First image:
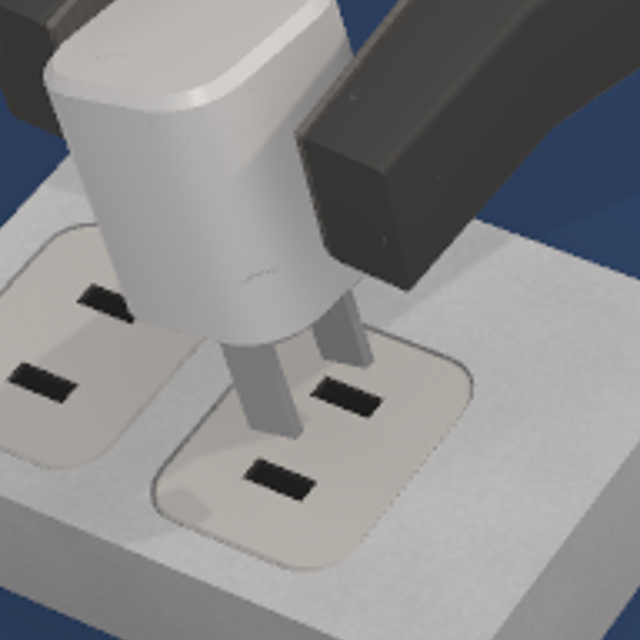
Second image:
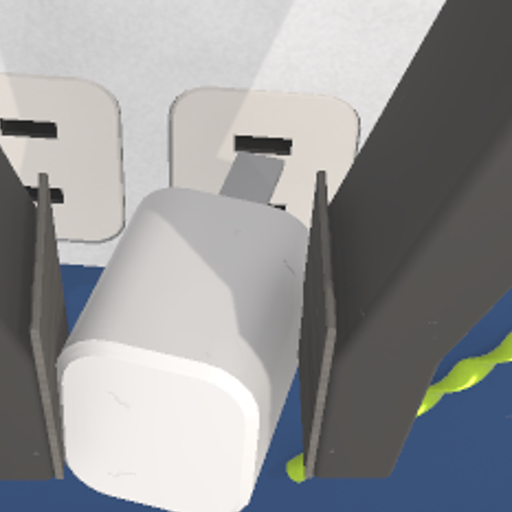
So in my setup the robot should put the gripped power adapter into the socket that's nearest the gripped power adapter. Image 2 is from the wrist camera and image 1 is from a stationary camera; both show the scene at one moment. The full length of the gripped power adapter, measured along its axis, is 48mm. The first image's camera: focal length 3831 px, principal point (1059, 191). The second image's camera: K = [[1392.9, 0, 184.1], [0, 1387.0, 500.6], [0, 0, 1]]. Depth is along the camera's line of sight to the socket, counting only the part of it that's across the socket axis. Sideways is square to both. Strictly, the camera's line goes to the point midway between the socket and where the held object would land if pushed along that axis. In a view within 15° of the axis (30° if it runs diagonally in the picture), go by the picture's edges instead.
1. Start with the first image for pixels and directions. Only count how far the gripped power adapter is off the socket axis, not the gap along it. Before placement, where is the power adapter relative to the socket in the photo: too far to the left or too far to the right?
It's too far to the right.
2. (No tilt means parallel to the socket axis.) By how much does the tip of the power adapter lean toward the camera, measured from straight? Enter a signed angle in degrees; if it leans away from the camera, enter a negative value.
14°
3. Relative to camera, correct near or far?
Near
